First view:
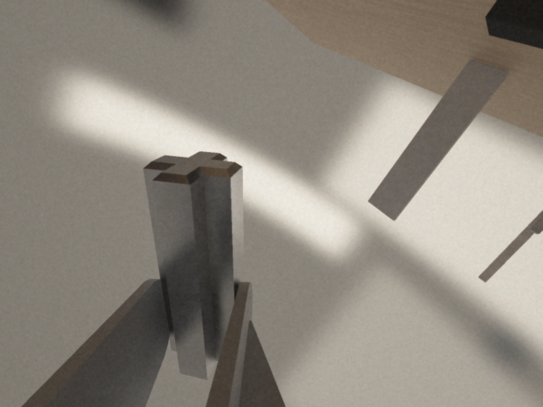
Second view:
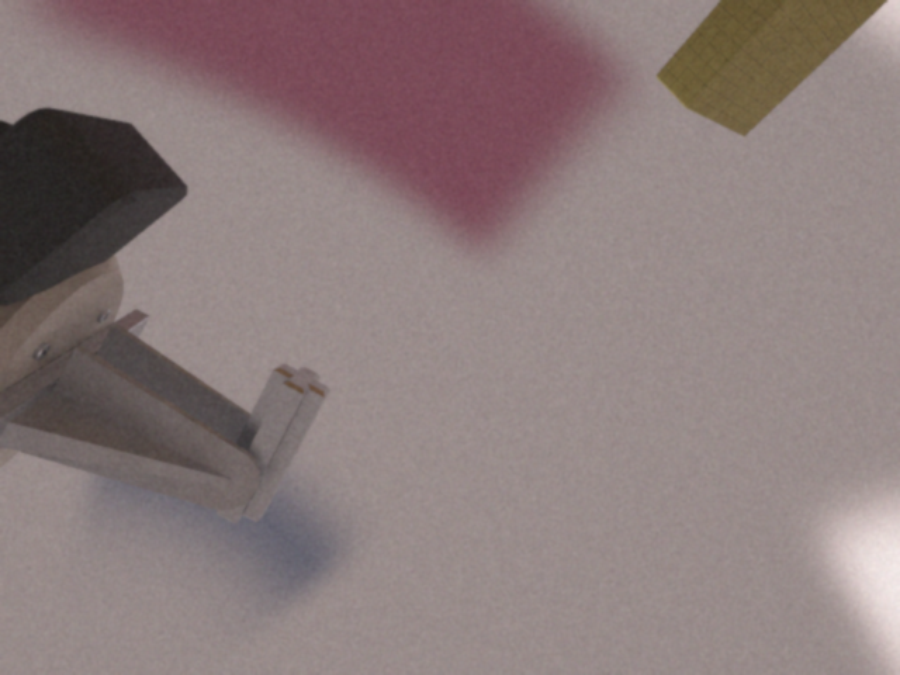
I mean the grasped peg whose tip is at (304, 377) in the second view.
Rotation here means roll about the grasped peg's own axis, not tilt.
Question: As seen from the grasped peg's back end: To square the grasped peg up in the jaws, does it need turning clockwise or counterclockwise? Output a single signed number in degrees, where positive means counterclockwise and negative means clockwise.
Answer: -11
